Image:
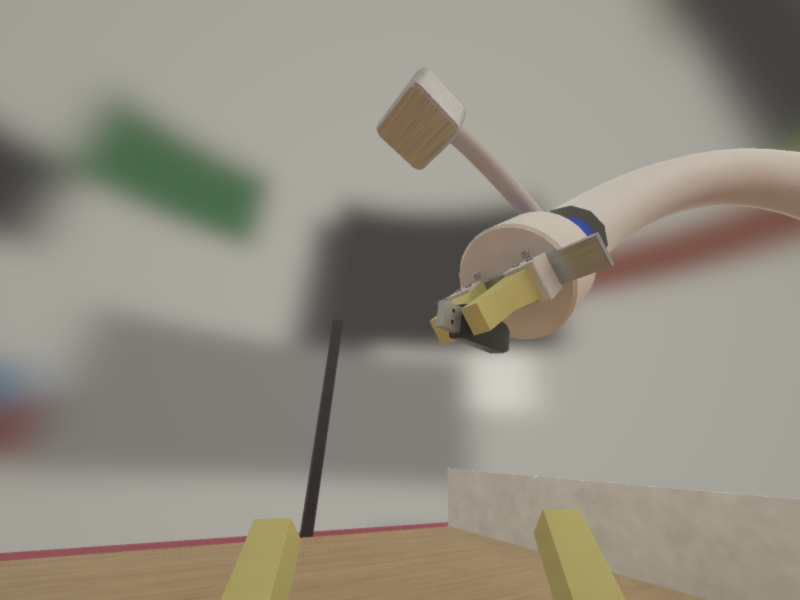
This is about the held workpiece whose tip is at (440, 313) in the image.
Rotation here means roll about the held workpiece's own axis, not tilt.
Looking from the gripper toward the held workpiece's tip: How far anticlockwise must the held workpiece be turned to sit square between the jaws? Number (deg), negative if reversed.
-10
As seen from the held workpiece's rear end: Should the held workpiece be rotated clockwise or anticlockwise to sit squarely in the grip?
clockwise
